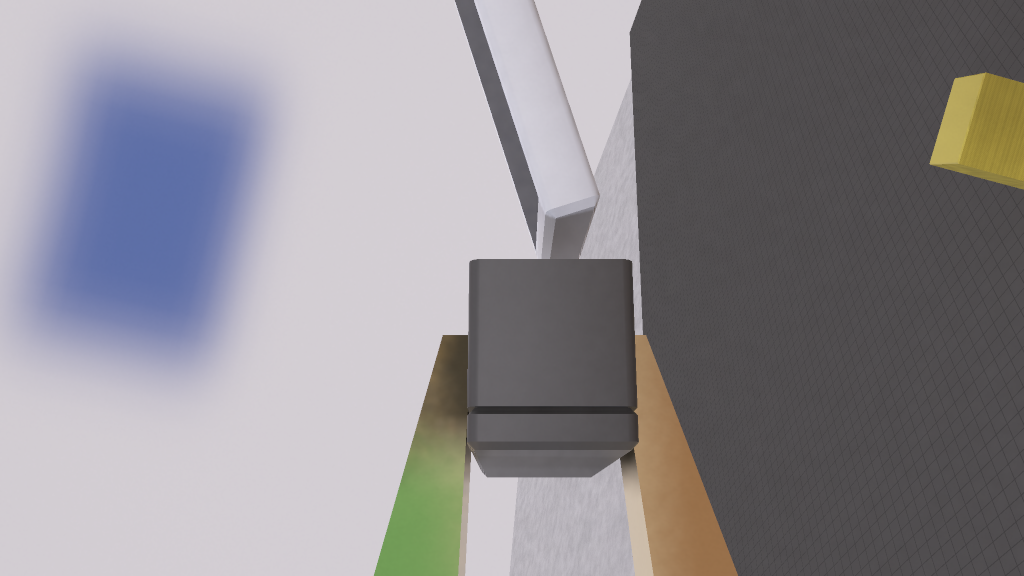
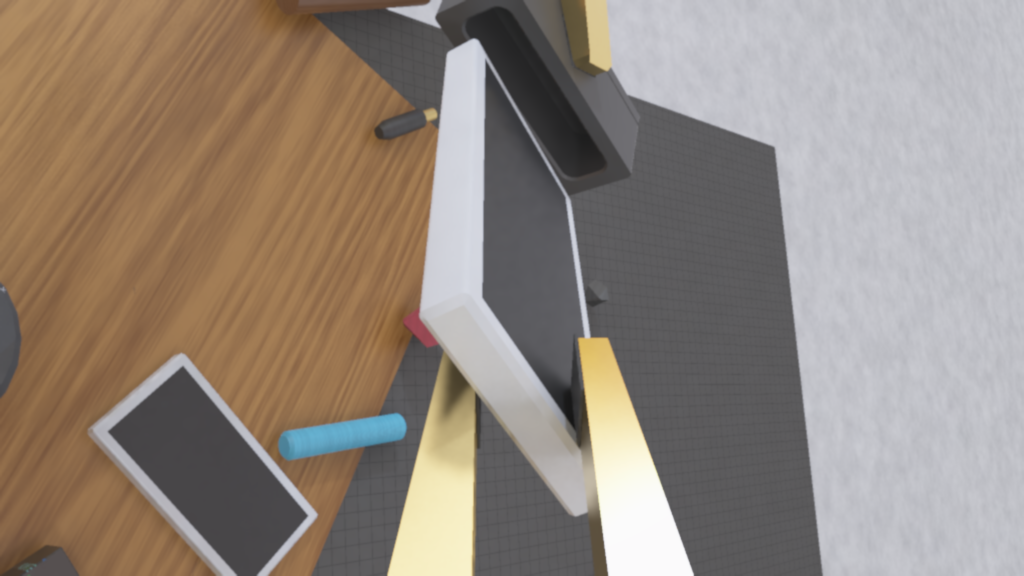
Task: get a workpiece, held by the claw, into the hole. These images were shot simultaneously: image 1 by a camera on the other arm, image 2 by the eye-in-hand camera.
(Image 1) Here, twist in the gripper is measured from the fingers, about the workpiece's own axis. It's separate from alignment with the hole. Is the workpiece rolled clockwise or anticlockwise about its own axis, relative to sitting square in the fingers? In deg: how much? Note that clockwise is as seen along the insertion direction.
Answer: Anticlockwise, 28.6°
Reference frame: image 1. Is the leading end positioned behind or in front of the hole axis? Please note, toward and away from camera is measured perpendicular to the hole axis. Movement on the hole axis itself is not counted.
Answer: In front
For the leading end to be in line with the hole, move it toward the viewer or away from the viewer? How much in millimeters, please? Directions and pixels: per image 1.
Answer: Away, 2.0 mm
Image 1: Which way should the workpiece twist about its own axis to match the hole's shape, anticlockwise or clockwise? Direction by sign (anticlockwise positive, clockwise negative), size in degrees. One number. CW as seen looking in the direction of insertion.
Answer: 2.0
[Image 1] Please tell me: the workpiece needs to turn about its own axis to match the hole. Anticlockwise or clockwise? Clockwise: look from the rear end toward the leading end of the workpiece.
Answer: Anticlockwise
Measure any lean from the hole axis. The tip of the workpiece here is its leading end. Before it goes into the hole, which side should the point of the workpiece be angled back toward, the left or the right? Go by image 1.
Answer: It should be angled back toward the left.
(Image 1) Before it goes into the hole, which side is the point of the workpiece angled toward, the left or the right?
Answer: It's angled toward the right.
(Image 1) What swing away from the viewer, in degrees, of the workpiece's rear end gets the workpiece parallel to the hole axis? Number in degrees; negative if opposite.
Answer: 7.5
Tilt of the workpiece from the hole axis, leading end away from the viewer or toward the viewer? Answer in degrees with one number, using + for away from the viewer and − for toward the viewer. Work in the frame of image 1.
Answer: 7.5
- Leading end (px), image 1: [567, 244]
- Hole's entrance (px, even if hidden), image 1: [543, 314]
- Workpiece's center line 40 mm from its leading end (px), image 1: [507, 59]
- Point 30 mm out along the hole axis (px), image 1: [541, 171]
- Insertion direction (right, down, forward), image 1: [0.00, 0.96, -0.26]
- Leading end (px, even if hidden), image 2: [511, 130]
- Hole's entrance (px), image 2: [538, 100]
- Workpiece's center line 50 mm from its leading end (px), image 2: [516, 222]
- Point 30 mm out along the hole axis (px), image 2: [520, 169]
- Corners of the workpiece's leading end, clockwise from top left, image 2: [452, 54], [474, 42], [565, 199], [545, 208]
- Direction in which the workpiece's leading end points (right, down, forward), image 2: [-0.02, -0.58, 0.81]
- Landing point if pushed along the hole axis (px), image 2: [520, 100]
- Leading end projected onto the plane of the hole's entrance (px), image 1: [569, 311]
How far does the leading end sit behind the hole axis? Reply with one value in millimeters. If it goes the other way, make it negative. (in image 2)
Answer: 1.7
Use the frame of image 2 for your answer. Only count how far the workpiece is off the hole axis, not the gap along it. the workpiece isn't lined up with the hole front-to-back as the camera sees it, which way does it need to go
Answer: forward, toward the camera
